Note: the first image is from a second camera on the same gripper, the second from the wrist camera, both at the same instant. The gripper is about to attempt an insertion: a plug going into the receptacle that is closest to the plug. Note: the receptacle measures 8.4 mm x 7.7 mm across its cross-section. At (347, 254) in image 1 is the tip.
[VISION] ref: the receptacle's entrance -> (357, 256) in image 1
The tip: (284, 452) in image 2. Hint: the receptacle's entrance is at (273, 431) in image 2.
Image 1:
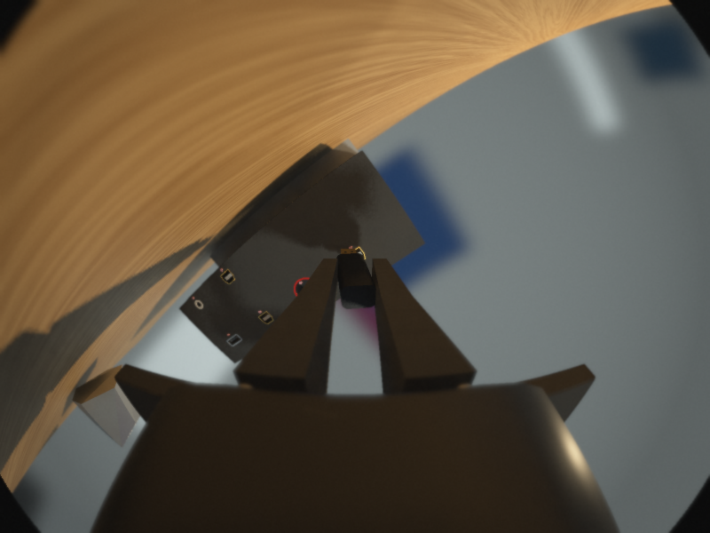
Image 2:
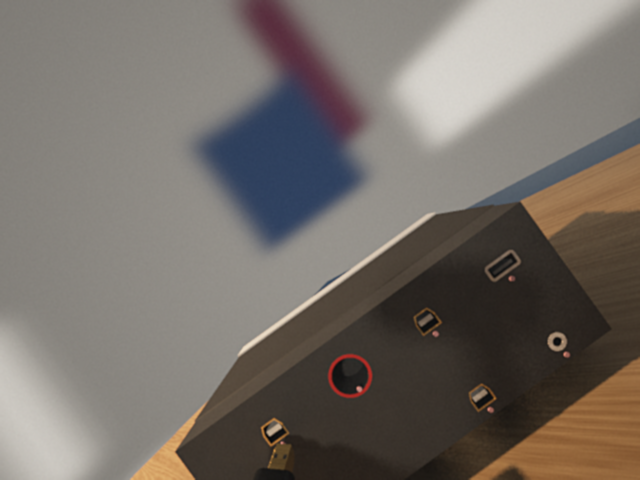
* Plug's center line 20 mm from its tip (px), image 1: (351, 268)
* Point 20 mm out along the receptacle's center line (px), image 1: (357, 269)
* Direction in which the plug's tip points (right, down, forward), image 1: [-0.12, -0.39, 0.91]
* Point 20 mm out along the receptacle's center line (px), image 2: (261, 477)
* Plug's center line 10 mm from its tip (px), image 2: (276, 477)
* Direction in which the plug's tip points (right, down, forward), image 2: [0.10, -0.01, 0.99]
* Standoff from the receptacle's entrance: 6.4 mm
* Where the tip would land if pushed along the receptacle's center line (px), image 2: (286, 439)
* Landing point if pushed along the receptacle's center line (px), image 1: (348, 250)

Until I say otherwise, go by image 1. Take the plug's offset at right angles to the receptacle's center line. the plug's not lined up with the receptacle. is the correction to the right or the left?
to the right

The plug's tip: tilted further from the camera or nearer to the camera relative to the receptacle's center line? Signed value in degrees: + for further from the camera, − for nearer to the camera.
0

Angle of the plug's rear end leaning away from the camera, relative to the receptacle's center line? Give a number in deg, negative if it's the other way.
0

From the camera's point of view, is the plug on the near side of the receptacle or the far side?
The near side.

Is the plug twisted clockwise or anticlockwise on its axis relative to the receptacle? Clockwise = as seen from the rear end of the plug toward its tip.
Clockwise

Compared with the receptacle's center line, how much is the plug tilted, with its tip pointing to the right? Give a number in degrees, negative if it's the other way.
-6

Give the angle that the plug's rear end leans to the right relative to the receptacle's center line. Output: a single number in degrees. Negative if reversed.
6

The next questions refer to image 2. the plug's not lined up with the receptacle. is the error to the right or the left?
to the right
